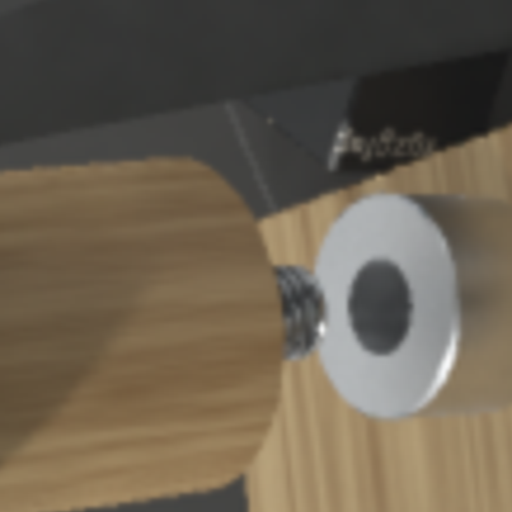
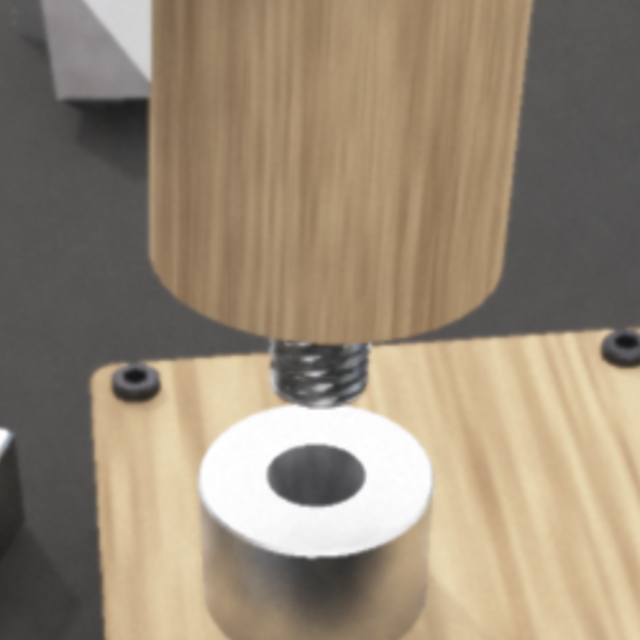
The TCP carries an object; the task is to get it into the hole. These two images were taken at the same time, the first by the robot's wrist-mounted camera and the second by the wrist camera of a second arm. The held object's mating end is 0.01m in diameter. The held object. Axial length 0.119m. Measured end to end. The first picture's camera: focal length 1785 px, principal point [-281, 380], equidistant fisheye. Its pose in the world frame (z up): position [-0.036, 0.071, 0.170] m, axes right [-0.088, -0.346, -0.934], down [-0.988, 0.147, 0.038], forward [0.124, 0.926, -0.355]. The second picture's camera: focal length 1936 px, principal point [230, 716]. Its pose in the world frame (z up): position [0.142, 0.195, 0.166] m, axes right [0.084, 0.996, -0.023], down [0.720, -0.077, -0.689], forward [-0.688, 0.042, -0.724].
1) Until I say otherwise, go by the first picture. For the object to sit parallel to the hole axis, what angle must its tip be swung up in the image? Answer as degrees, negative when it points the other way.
-4
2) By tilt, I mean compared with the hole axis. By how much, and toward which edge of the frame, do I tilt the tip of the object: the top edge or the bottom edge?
4° toward the bottom edge
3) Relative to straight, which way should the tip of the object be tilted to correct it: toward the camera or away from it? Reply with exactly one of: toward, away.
away
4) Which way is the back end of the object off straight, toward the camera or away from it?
Away from the camera, by 2°.
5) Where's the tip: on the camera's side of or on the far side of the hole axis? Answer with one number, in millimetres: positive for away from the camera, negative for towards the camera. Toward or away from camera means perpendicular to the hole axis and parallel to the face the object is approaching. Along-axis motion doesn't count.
0.1
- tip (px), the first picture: [300, 310]
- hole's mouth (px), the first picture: [379, 306]
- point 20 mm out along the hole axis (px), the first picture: [235, 309]
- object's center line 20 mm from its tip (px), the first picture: [141, 329]
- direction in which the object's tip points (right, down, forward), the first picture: [0.94, -0.11, 0.32]
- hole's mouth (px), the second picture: [316, 474]
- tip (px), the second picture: [318, 384]
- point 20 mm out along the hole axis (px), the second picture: [317, 311]
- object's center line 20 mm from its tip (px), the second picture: [328, 198]
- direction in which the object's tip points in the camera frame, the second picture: [-0.02, 0.74, 0.67]
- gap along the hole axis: 11.2 mm
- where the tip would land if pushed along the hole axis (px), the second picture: [317, 473]
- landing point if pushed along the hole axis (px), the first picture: [378, 309]
